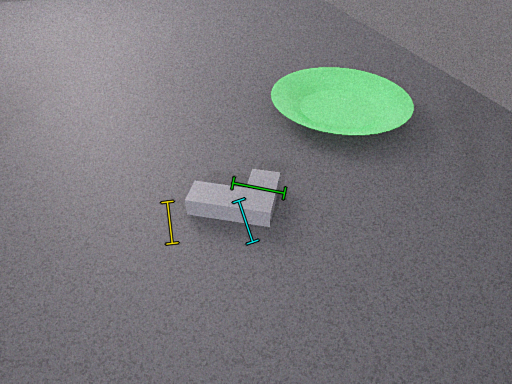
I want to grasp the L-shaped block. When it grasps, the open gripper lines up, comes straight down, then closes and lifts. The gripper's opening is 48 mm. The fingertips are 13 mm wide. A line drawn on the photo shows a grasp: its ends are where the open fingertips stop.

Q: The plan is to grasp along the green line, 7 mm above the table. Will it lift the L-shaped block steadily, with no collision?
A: Yes
